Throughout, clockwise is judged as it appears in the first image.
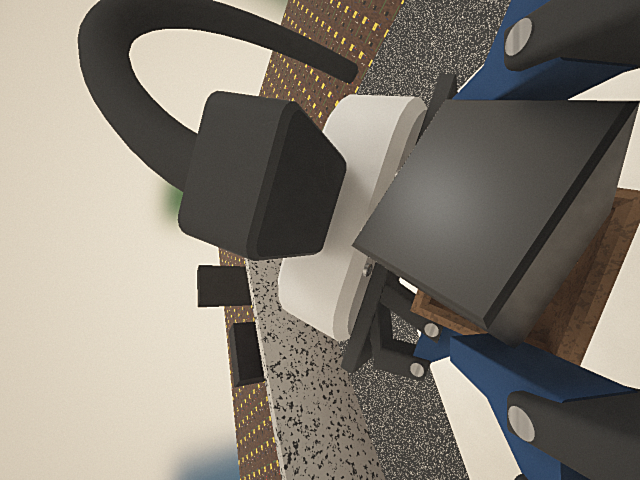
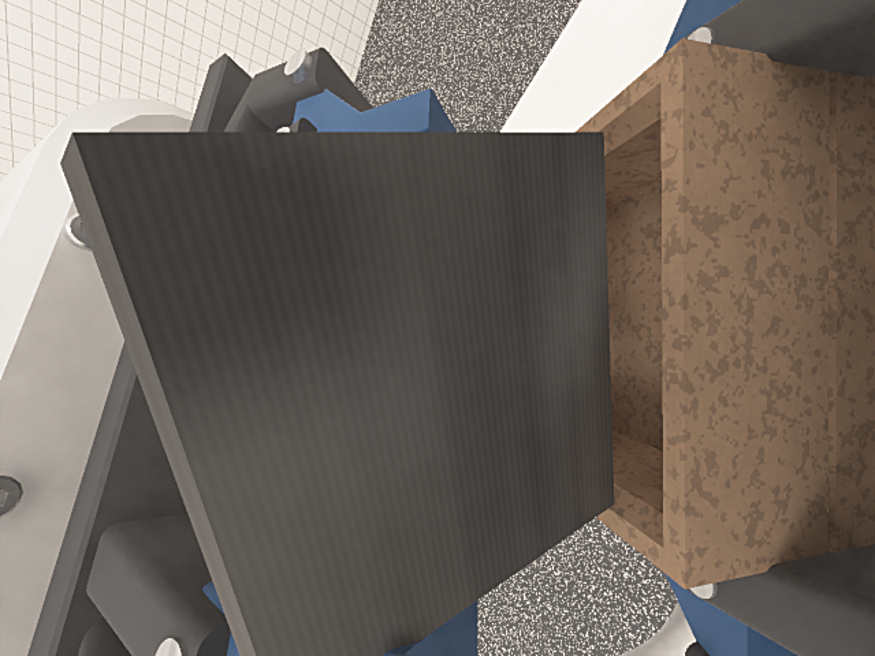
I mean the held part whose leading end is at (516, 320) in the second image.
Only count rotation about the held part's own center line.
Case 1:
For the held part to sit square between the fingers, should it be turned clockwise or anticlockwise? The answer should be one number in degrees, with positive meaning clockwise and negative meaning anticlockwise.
-25
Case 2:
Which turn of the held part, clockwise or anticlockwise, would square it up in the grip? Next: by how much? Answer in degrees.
25 degrees anticlockwise
